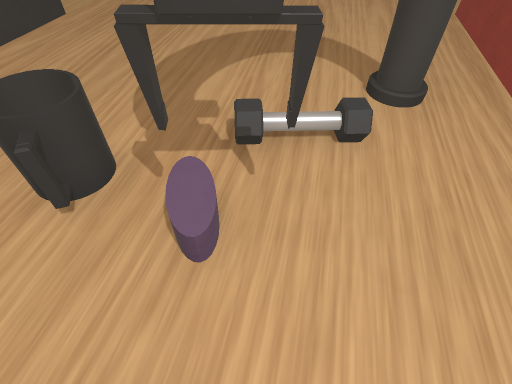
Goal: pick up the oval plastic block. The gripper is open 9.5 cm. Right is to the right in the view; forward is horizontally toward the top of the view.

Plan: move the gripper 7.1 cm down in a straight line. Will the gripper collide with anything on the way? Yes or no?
Yes
